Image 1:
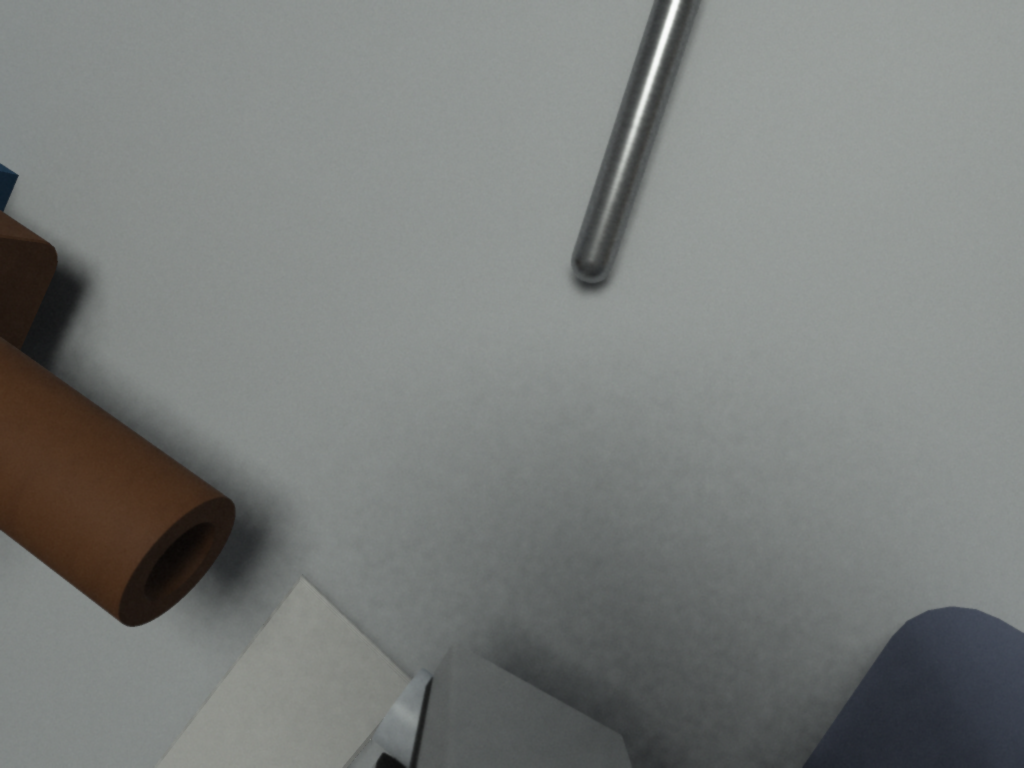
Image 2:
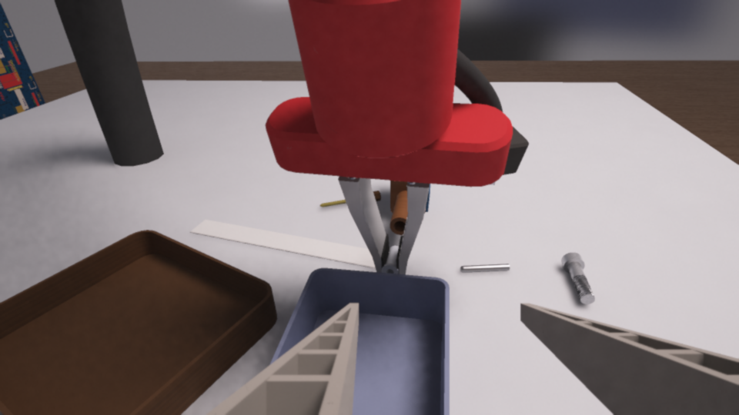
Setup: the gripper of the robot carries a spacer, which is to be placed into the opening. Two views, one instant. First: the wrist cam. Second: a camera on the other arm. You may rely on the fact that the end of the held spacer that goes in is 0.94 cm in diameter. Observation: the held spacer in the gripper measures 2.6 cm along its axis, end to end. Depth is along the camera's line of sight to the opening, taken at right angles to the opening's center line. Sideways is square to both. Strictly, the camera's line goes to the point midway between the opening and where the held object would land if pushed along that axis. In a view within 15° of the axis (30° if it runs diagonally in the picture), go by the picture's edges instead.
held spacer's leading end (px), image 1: (398, 703)
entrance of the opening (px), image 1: (181, 561)
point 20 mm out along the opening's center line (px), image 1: (313, 658)
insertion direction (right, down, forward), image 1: [-0.84, -0.51, 0.19]
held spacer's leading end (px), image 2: (395, 250)
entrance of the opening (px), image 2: (400, 226)
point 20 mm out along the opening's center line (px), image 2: (397, 239)
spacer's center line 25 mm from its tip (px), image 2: (390, 270)
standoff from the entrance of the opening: 30.7 mm
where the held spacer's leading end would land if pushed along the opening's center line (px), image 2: (400, 229)
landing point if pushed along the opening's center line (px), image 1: (195, 554)

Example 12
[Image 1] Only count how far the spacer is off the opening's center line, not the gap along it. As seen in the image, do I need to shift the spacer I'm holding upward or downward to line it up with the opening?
downward

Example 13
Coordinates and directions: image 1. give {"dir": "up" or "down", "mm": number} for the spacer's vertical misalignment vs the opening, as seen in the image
{"dir": "up", "mm": 1.5}

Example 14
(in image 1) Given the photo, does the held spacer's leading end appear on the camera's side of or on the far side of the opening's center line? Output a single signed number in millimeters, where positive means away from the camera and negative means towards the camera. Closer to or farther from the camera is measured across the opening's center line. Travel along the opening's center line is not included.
+2.2

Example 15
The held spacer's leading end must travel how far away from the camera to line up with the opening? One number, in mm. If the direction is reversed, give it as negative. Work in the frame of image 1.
-2.2

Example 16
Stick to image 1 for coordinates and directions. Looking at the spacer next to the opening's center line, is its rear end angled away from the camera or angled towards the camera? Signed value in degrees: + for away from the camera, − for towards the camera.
+1
